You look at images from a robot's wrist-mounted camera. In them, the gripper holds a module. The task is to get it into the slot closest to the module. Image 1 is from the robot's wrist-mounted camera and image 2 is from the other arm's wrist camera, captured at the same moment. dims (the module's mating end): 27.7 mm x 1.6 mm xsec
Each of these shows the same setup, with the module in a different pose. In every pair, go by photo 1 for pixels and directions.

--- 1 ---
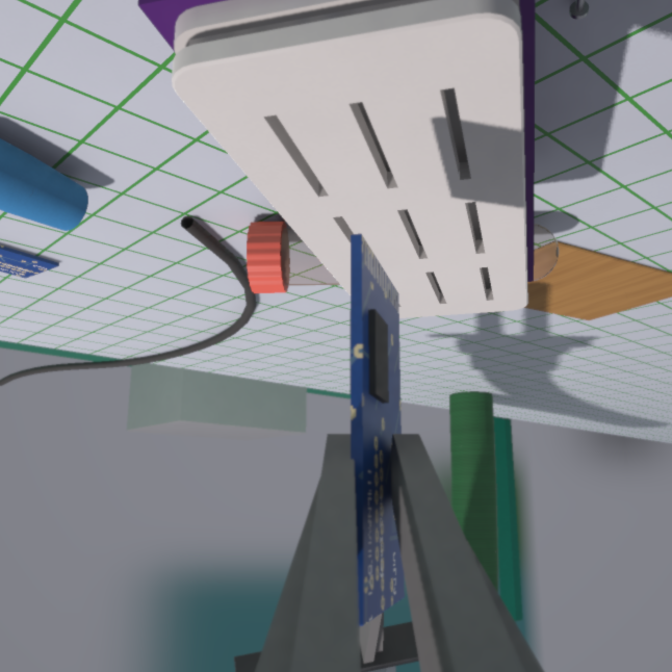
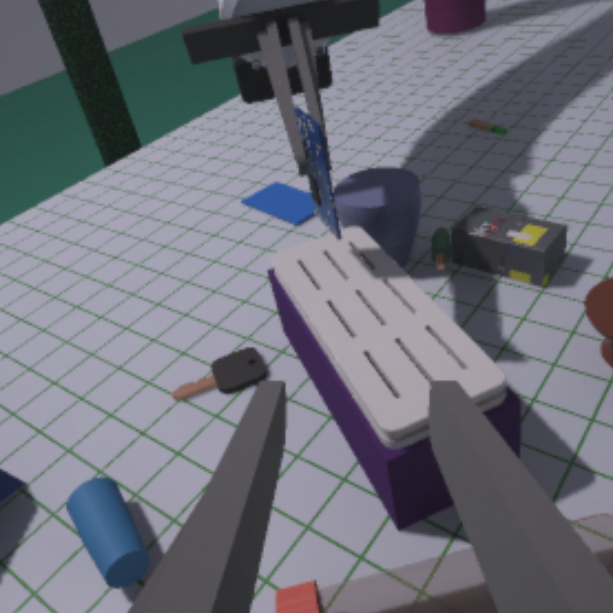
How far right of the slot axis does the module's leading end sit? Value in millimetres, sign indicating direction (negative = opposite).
0.0

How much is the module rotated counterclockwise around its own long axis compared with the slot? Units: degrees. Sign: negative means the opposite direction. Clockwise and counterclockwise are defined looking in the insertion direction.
0.0

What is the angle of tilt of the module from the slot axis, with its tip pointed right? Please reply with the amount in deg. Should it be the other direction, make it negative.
0.0

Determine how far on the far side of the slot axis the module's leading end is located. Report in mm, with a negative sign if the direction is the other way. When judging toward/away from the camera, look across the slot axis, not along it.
0.0

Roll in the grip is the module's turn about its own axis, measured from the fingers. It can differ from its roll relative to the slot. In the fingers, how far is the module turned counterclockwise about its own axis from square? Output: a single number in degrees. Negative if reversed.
+14.8

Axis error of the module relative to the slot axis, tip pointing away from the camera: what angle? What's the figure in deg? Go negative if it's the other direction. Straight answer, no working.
+0.1
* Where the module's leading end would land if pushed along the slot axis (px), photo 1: (376, 150)
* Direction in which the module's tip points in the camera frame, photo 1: [0.00, -0.97, 0.24]

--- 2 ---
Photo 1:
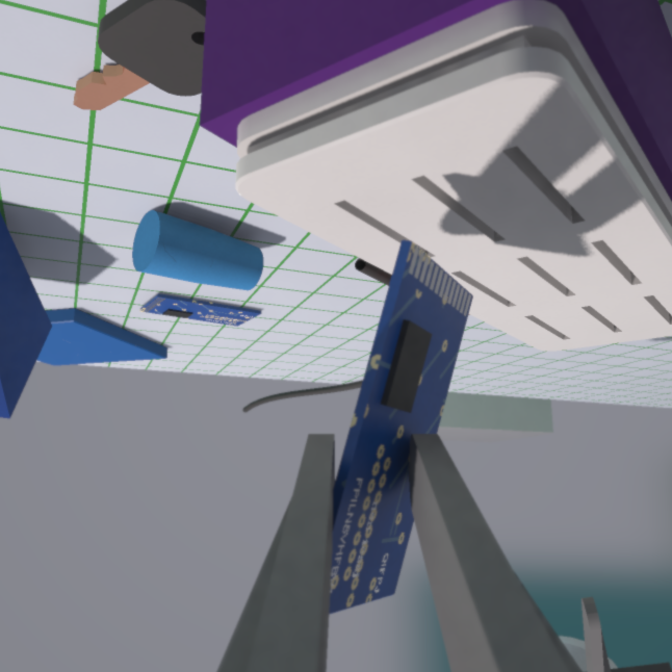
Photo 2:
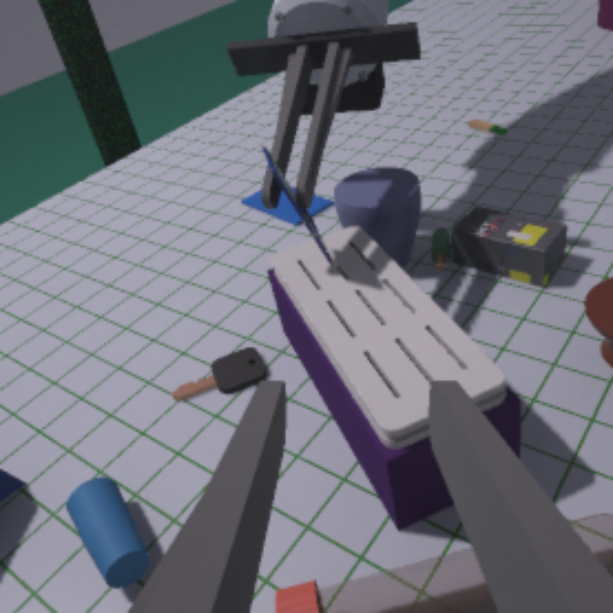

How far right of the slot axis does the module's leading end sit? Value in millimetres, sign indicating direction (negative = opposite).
-3.5

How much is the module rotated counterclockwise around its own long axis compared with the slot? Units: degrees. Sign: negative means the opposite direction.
-8.6

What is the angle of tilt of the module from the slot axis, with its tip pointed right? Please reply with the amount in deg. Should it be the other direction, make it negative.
+16.8

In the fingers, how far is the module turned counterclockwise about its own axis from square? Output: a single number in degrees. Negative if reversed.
+28.1

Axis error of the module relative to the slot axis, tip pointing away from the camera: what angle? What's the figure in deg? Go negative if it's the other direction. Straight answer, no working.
-6.1
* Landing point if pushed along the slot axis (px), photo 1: (439, 213)
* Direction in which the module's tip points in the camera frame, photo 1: [0.27, -0.96, 0.09]

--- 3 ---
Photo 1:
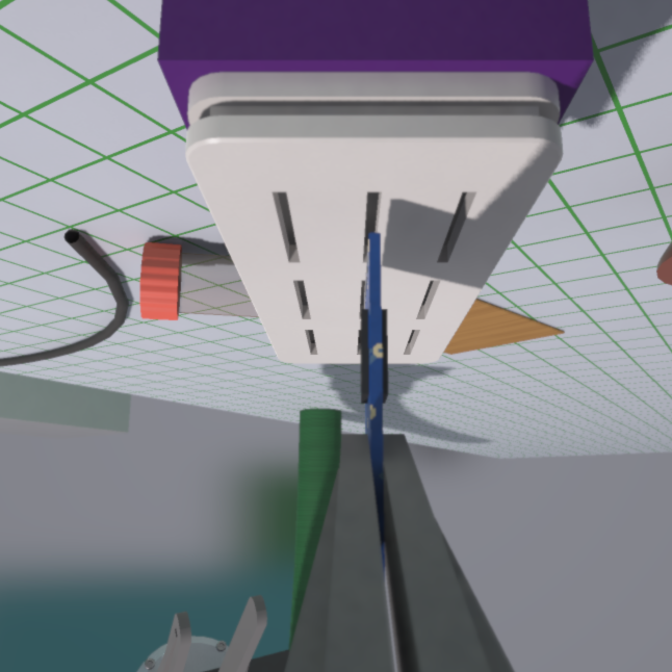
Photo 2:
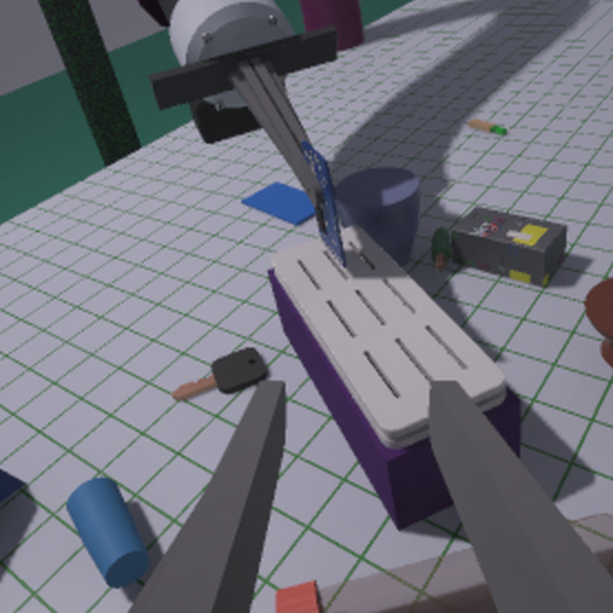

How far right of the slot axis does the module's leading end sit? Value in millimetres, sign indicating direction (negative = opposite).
0.0

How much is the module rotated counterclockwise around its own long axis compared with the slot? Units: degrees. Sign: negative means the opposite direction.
0.0

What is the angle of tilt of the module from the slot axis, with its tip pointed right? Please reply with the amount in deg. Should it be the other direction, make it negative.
0.0

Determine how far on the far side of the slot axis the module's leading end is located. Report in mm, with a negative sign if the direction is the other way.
0.0

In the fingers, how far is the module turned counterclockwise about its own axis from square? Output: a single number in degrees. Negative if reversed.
0.0

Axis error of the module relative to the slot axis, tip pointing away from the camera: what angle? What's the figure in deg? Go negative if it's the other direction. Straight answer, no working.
0.0
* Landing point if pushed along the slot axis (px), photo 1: (371, 231)
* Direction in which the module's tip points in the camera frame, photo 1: [0.00, -0.97, 0.24]
